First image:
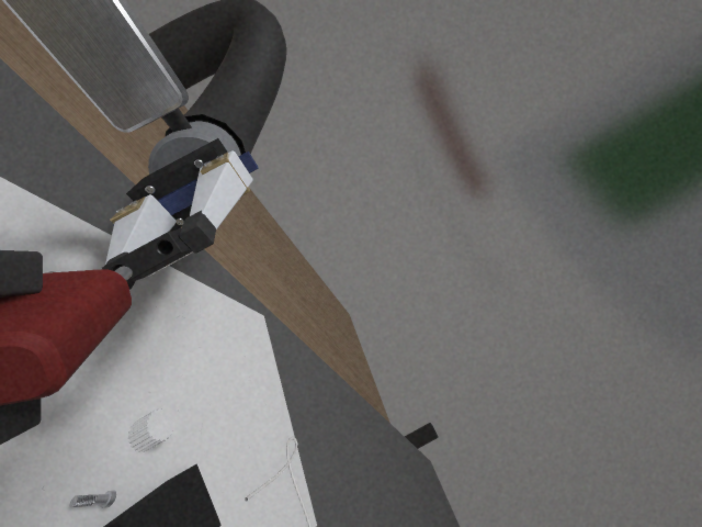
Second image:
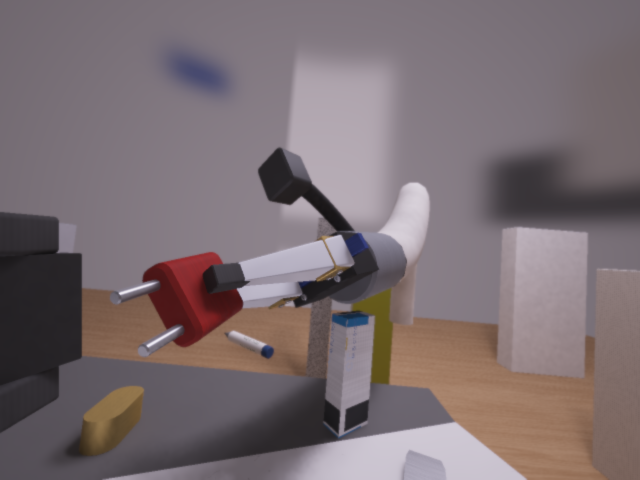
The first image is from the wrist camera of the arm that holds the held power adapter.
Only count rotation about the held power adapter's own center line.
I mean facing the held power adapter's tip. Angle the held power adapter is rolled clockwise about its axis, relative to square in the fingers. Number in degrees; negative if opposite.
5
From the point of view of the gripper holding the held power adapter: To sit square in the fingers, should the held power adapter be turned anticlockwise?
no
